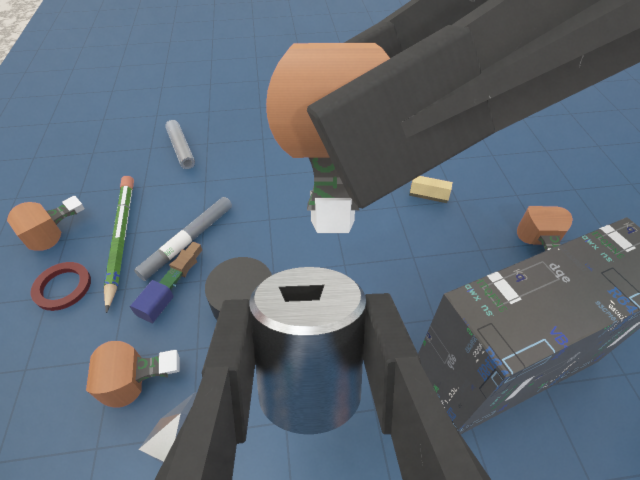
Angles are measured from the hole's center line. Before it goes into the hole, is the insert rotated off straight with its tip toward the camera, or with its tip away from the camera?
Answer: It's rotated with its tip away from the camera.

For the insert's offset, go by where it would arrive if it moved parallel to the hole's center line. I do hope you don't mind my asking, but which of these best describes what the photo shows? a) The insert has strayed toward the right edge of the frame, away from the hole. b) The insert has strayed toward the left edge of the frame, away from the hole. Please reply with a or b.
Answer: a

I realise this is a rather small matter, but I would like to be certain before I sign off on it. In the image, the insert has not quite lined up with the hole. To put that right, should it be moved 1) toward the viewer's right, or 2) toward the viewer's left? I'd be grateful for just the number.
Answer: 2

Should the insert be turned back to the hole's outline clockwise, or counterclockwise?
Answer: counterclockwise

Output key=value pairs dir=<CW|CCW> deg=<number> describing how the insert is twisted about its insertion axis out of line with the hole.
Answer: dir=CW deg=4

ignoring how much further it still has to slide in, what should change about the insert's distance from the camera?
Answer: make it closer

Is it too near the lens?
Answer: No
